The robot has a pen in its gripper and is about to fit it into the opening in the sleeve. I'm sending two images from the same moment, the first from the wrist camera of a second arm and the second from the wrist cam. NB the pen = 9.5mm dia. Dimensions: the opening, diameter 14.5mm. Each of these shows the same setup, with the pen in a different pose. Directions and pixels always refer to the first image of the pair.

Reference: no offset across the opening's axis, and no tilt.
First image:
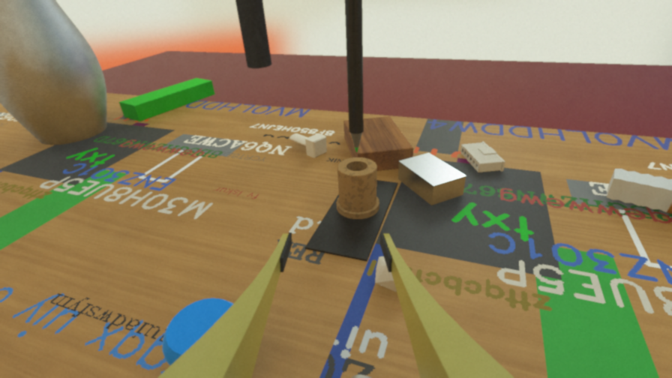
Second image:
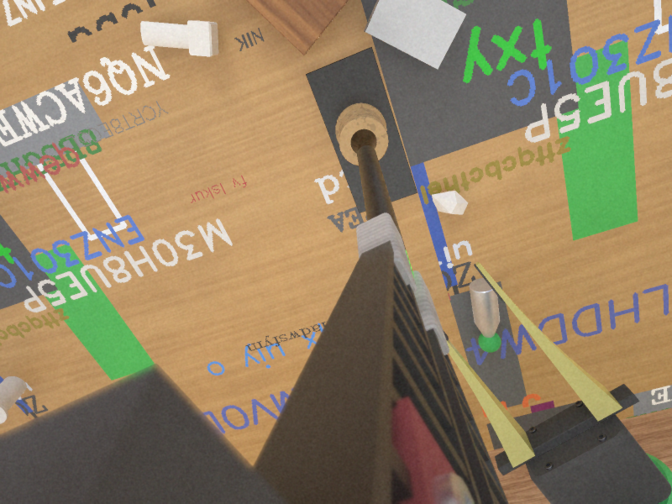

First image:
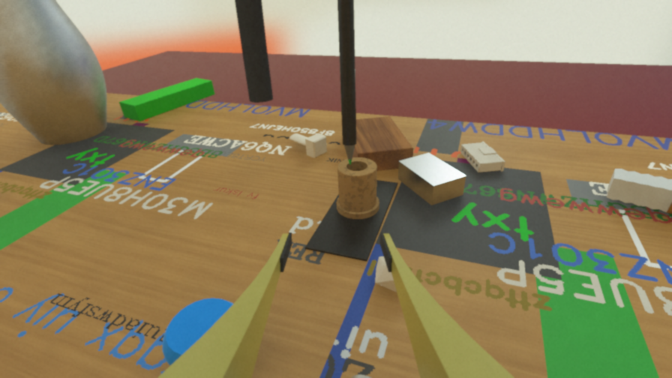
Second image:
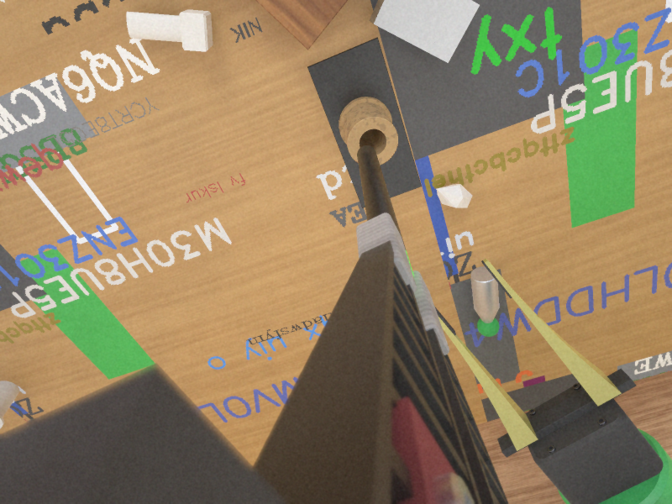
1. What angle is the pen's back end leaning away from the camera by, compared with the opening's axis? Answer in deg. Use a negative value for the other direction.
+6.6

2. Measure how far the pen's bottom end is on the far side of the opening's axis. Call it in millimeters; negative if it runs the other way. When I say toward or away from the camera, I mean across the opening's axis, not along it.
+1
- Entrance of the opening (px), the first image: (357, 166)
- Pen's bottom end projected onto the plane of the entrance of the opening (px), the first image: (350, 165)

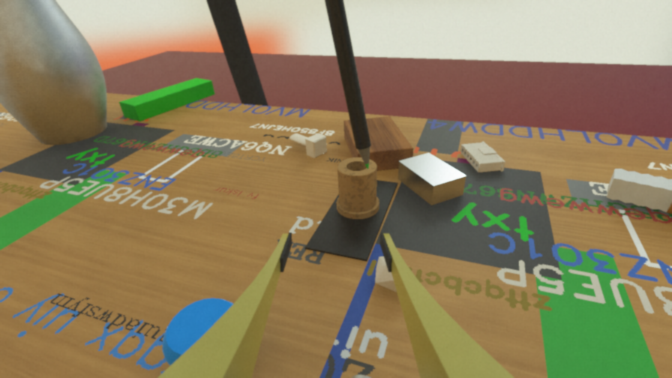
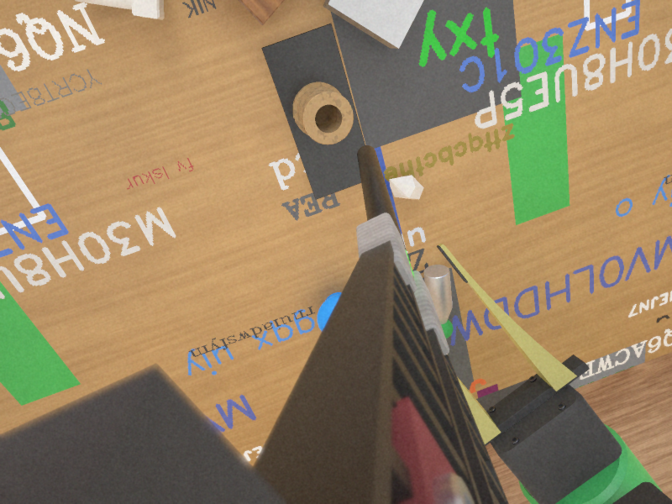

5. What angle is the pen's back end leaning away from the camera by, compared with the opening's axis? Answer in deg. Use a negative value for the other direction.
+4.8

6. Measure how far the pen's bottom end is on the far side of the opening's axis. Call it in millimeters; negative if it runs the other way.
-21
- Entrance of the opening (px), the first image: (357, 166)
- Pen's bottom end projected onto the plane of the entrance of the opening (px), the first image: (367, 181)

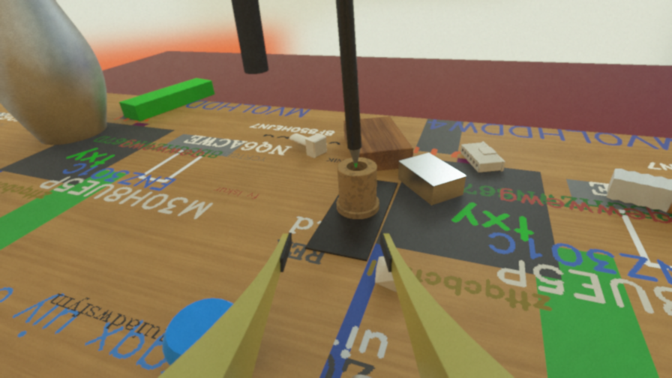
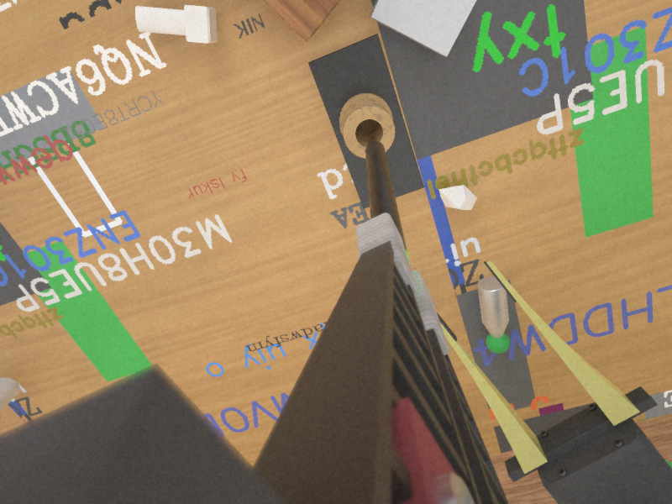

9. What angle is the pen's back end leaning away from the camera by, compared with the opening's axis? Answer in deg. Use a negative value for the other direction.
+0.4

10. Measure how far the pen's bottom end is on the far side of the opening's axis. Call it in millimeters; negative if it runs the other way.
-5
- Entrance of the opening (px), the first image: (357, 166)
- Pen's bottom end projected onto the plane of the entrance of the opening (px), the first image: (356, 169)
